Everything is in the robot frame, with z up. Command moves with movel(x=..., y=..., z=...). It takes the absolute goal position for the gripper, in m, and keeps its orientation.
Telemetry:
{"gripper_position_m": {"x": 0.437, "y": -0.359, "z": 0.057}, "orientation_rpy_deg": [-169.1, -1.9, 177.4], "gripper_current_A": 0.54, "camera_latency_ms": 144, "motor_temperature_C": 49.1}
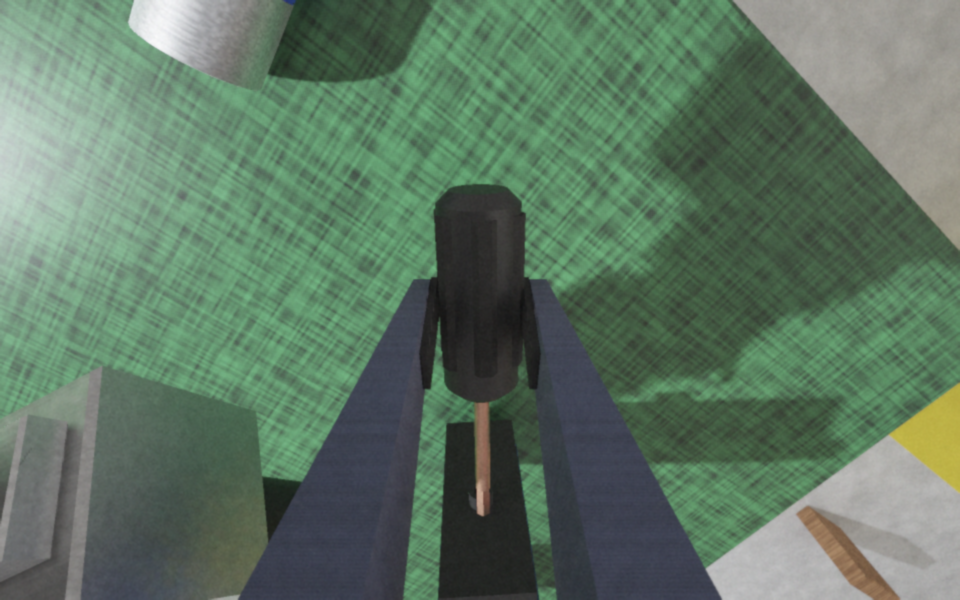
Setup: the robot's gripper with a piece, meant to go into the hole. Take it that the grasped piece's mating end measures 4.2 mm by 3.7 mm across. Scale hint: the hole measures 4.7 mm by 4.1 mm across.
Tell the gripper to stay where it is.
movel(x=0.437, y=-0.359, z=0.057)
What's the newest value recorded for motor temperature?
49.1 C
